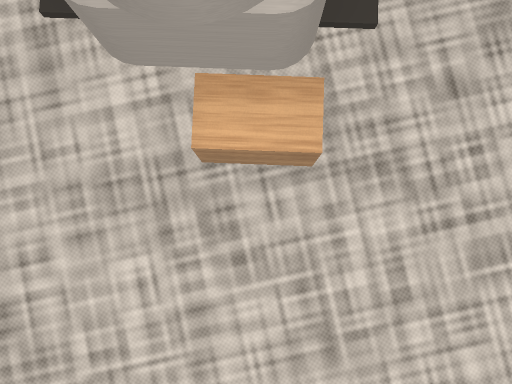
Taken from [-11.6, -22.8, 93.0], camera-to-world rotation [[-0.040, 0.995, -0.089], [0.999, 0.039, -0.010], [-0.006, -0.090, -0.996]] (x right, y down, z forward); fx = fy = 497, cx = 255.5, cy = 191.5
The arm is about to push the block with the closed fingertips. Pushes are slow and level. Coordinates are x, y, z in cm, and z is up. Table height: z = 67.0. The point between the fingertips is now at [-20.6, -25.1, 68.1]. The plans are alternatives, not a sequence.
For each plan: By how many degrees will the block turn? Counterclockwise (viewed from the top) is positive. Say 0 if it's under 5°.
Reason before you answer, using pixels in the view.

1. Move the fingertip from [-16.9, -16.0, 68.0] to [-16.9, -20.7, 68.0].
Center of mass: [258, 123]
Path: [397, 137] to [303, 134]
Looking along the push, its line passes 0.2 cm left of the center of mass.
That leaves almost no lever to turn it.
Answer: 0

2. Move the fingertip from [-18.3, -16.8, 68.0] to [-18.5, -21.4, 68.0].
Center of mass: [258, 123]
Path: [380, 110] to [291, 104]
Looking along the push, its line passes 1.4 cm right of the center of mass.
Pushing on the right turns it counterclockwise.
Answer: 21
